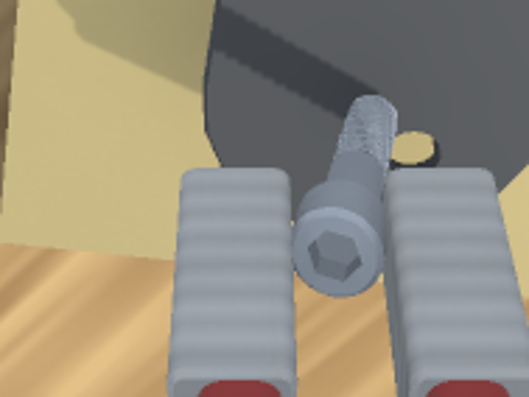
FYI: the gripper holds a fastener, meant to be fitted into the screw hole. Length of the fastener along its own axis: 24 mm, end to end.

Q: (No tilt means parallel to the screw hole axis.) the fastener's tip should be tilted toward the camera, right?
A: yes

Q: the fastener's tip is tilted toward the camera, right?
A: no

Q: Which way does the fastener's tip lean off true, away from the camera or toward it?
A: Away

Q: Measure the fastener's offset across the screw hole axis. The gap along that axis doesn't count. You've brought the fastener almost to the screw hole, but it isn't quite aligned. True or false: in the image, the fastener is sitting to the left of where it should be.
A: True

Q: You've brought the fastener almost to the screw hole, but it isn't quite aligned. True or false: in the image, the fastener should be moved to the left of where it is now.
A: False

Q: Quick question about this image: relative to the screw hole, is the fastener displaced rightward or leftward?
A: It's displaced leftward.

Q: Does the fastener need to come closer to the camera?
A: No.

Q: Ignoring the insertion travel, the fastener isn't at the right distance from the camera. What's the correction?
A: Move it farther from the camera.

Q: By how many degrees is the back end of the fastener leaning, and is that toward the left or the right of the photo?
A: 10°, toward the left.

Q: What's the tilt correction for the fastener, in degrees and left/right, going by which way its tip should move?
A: 10° left
